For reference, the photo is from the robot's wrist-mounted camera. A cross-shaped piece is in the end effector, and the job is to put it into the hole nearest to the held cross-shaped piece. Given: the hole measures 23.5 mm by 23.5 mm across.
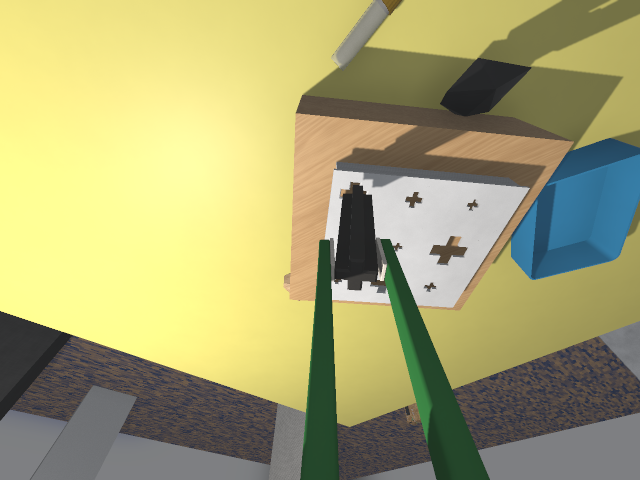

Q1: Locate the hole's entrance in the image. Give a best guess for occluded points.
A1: x=353, y=194
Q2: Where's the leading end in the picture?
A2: x=356, y=197
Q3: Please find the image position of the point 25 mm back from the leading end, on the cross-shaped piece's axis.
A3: x=356, y=213
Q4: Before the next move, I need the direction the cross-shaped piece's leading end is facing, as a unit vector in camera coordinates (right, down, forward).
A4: [0.12, -0.59, 0.80]
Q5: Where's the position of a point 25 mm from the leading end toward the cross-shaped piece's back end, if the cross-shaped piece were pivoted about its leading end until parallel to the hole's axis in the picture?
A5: x=360, y=213
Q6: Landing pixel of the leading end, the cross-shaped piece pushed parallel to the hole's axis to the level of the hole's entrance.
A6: x=354, y=185
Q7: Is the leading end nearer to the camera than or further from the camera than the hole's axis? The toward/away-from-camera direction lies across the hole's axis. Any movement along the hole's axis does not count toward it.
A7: Nearer
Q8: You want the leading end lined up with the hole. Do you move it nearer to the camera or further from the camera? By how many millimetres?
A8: Further, 9.1 mm
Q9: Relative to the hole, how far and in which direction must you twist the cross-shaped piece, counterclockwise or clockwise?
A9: Twist it 6° clockwise.
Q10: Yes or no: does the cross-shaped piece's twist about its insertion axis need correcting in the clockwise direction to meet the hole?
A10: Yes
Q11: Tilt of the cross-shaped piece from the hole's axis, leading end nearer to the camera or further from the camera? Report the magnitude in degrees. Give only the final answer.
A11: Further, 3 degrees
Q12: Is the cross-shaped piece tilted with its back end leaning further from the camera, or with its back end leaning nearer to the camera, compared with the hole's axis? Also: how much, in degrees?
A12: Nearer, 3 degrees
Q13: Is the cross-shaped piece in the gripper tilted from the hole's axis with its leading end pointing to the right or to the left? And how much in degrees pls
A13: Right, 6 degrees
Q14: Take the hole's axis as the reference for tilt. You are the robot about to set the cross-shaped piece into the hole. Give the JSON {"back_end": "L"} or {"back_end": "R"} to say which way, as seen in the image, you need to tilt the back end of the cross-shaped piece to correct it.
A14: {"back_end": "R"}
